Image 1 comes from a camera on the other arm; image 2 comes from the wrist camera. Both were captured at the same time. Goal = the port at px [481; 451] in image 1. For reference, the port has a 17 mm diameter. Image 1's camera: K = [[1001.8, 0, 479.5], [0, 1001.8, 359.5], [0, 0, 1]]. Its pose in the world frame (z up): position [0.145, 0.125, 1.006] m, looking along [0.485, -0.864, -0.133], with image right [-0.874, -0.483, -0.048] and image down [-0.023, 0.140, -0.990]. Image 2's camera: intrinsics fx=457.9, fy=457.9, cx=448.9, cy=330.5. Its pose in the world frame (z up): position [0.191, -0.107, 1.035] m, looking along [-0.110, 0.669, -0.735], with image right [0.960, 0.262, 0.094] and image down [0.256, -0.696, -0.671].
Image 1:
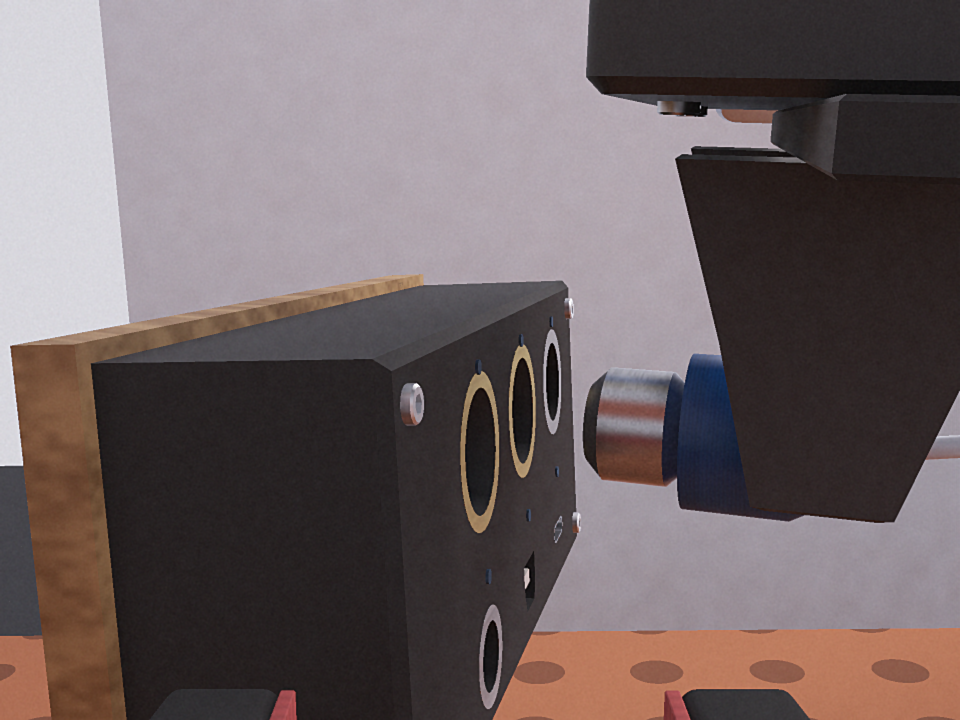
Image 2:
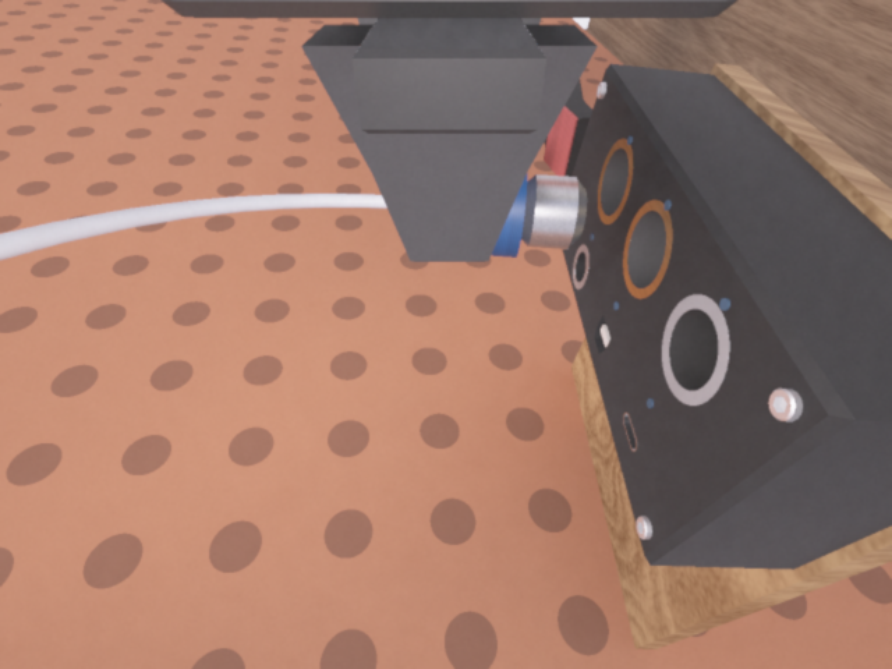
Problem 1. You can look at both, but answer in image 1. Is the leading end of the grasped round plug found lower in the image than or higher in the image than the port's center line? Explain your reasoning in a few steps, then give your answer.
Tip at (591, 422), port at (481, 451)
Gap along the axis ≈ 12.5 mm
Pushed straight in, it lands at (508, 422)
Its miss has a component of 29.4 px up in the image
Scale that way ≈ 7.11 px/mm
Offset = 29.4 / 7.11 = 4.1 mm
Answer: higher

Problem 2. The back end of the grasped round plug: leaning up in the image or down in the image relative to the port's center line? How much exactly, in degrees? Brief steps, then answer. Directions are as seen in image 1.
Tip at (591, 422)
10 mm back along its center line: (660, 428)
If it were straight, that would be at (661, 422)
The difference has a component of 6.4 px down in the image
At about 6.98 px/mm, that's 6.4 / 6.98 = 0.9 mm
Its back end leans asin(0.9 / 10) = 5° that way, so its tip points up in the image
Answer: 5 degrees down

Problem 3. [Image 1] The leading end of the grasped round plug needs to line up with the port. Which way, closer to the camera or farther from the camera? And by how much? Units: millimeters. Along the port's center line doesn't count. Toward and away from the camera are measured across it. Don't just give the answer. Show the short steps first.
Image 1: tip at (591, 422), port at (481, 451)
Image 2: tip at (580, 214), port at (613, 182)
Let g be the gap along the axis, d the offset away from image 1's camera, and s the offset downward in image 1
s ≈ -4.1 mm
In image 1 it looks 16.2 mm out along the axis: 0.97 g + 0.24 d = 16.2
In image 2 it looks 7.7 mm across the axis (down is positive): 0.65 d + 0.76 s = 7.7
Solving: g = 12.6 mm, d = 16.6 mm
Answer: 16.6 mm closer

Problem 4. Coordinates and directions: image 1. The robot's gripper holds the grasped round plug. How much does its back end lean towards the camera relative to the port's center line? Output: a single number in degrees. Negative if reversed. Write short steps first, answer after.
If it were straight, the grasped round plug would be seen about 82° from end-on
It's seen about 78° from end-on
Its back end leans 82 - 78 = 4° closer to the camera, so its tip points farther from the camera
Answer: 4
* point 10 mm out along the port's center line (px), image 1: (555, 451)
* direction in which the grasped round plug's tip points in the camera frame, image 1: [-0.95, -0.07, 0.32]
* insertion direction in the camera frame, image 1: [-0.97, 0.01, 0.24]
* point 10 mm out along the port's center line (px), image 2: (576, 179)
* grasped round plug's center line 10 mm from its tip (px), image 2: (537, 211)
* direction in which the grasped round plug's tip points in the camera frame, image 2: [1.00, 0.08, -0.05]
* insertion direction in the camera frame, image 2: [1.00, 0.06, 0.07]
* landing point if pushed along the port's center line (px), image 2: (632, 219)

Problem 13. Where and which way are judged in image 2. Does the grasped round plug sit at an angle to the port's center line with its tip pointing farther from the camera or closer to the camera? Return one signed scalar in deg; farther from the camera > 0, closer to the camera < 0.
-7
